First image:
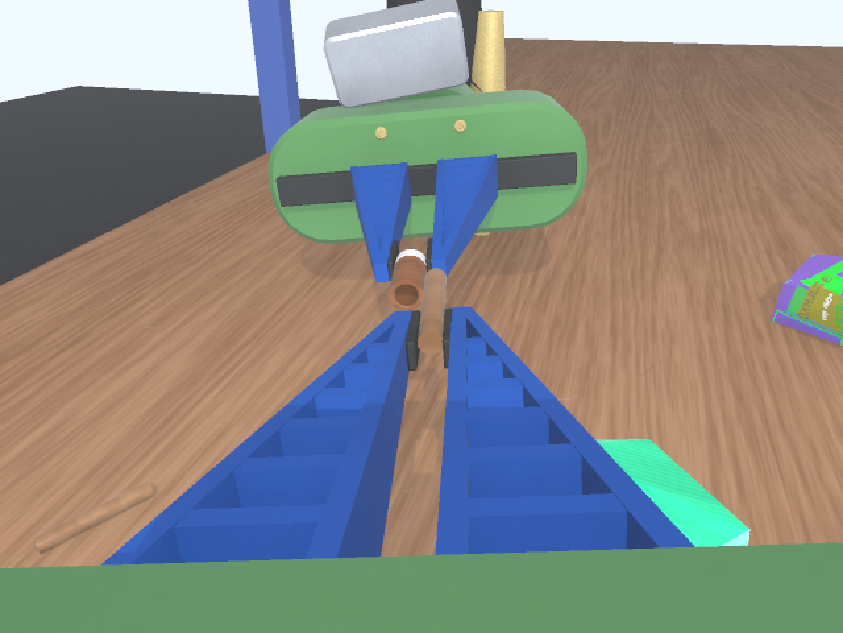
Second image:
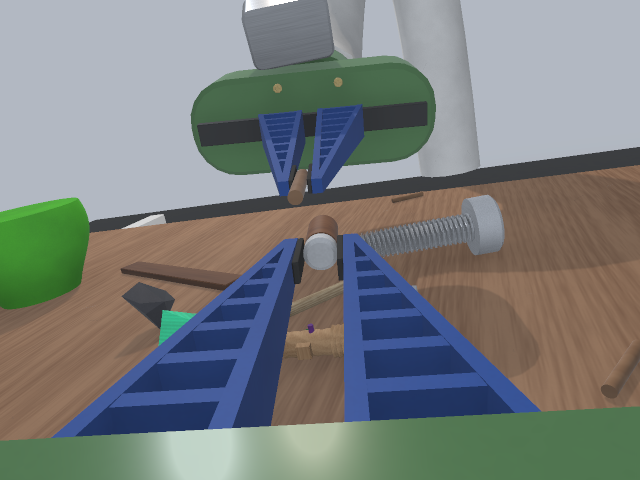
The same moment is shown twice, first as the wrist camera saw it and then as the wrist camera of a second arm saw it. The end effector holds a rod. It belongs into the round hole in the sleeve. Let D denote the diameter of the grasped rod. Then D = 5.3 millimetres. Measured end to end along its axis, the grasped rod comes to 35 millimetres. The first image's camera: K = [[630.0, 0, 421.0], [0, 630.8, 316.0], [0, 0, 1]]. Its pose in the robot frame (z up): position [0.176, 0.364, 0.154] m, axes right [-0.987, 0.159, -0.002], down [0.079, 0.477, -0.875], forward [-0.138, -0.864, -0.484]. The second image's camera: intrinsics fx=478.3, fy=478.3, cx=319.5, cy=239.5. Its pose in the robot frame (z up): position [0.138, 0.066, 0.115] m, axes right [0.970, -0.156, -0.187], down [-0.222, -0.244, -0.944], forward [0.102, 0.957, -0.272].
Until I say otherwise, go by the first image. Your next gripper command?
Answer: Shift the rod 7.0 mm left and 10.4 mm away from the camera. Then slide it straight in.
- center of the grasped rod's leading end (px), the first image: (435, 278)
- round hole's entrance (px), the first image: (406, 296)
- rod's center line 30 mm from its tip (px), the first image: (431, 332)
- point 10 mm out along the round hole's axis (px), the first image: (403, 312)
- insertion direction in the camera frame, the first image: [0.05, -0.45, 0.89]
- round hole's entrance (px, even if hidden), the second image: (323, 229)
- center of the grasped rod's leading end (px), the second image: (295, 197)
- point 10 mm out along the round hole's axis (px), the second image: (324, 220)
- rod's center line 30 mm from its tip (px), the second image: (301, 177)
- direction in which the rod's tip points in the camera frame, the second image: [-0.04, 0.35, -0.94]
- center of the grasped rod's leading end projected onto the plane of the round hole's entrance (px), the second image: (292, 205)
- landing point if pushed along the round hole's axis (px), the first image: (436, 263)
